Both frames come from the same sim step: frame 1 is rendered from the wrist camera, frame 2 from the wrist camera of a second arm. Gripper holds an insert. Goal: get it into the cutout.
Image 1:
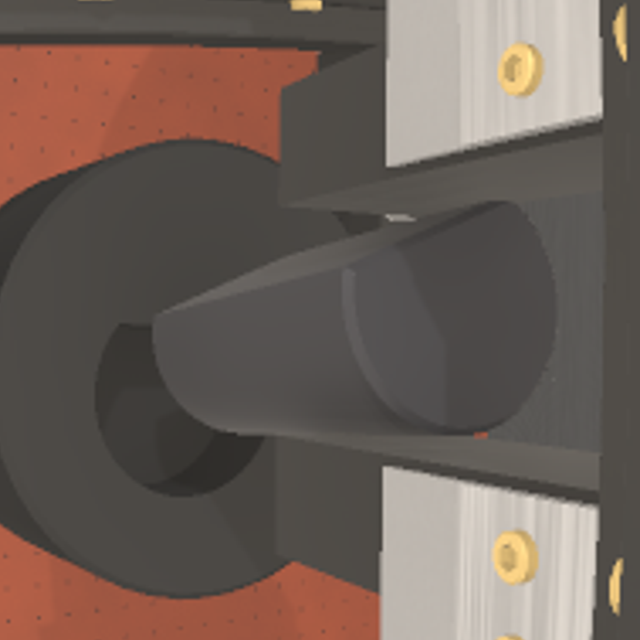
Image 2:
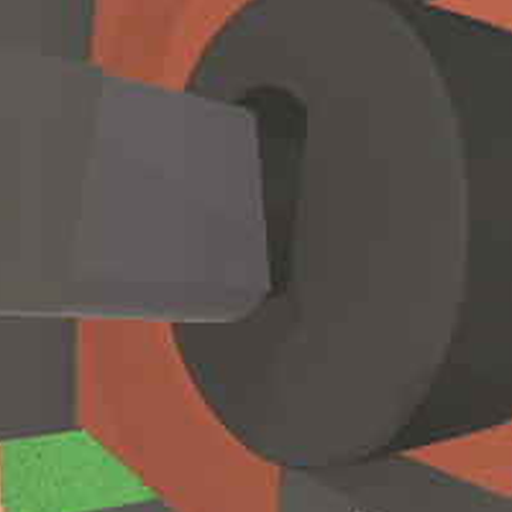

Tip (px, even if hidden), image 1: (240, 336)
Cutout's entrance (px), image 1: (189, 393)
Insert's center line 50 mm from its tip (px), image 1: (462, 299)
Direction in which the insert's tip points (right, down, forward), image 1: [-0.52, 0.01, 0.86]
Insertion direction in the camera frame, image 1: [-0.62, -0.07, 0.78]
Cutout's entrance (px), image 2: (257, 192)
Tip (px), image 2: (227, 215)
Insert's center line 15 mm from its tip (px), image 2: (123, 200)
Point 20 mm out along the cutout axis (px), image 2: (128, 188)
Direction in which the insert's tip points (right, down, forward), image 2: [0.70, 0.05, 0.71]
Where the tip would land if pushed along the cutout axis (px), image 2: (291, 216)
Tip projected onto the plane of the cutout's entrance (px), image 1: (203, 336)

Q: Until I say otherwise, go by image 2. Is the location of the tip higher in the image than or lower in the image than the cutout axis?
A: Lower

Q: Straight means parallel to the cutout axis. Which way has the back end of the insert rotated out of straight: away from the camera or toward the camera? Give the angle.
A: Toward the camera, 5°

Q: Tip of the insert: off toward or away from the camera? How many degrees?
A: Away, 5°

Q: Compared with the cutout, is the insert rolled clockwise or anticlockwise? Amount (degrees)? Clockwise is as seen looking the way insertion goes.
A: Anticlockwise, 26 degrees

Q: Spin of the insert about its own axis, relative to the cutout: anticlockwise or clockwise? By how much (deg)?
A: Anticlockwise, 26 degrees

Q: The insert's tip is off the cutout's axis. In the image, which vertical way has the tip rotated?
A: Down

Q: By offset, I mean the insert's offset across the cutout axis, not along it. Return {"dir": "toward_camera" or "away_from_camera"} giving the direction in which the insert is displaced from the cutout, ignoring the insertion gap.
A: {"dir": "toward_camera"}

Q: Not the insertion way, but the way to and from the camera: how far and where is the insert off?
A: 8.0 mm too close to the camera

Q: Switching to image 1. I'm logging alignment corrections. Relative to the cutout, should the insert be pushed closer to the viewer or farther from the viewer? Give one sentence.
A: It should be pushed closer to the viewer.
